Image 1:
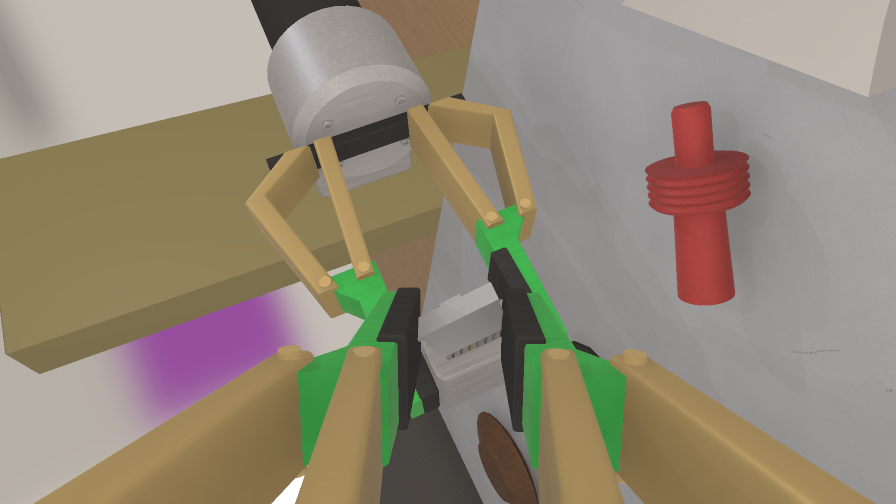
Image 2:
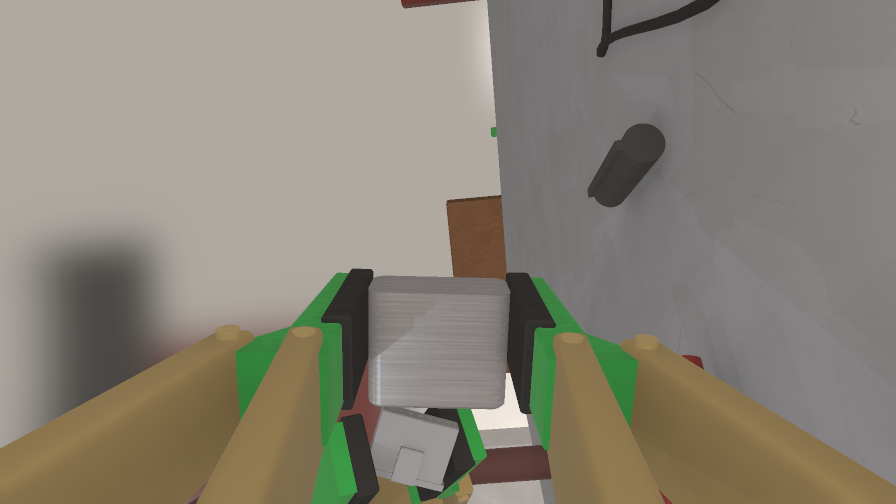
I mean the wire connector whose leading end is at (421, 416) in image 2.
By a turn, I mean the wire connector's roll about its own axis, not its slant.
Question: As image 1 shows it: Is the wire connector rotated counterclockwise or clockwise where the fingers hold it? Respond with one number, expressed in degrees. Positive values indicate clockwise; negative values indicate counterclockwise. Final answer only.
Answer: -22

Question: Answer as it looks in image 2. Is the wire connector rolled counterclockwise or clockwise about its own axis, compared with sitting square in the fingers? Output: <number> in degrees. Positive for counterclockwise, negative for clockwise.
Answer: -22

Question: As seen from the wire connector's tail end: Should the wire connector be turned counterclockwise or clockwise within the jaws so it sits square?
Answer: clockwise

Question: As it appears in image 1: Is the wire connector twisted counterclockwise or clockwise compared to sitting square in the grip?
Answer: counterclockwise
